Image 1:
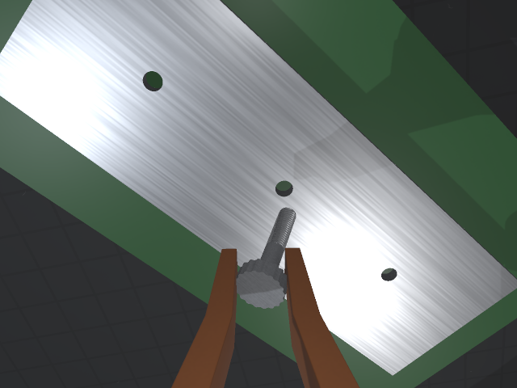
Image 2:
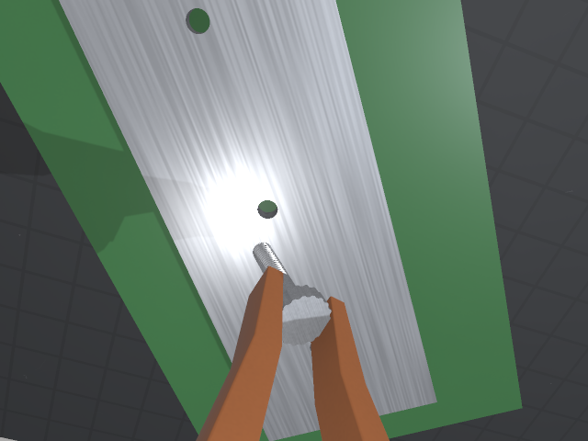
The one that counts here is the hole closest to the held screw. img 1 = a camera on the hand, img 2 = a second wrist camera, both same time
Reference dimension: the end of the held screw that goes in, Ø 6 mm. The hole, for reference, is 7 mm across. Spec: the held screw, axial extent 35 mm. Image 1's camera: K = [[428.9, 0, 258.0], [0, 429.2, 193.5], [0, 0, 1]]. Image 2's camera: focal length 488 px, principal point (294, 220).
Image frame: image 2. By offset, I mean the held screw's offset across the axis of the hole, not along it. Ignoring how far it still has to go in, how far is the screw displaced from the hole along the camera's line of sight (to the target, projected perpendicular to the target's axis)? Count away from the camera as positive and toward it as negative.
+2 mm

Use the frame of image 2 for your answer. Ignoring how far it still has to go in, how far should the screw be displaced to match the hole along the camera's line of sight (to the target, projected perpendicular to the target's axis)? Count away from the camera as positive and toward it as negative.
-2 mm

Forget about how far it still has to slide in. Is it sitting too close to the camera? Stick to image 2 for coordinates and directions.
No

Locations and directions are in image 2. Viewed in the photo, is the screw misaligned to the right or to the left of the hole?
Left

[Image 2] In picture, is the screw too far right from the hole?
No

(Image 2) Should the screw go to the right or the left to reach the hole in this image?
The right

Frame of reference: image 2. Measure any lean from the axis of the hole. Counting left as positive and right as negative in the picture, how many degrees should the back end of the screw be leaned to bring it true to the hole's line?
19°

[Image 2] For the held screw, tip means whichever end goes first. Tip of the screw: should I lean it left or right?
Right.

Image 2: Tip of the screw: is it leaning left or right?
Left.
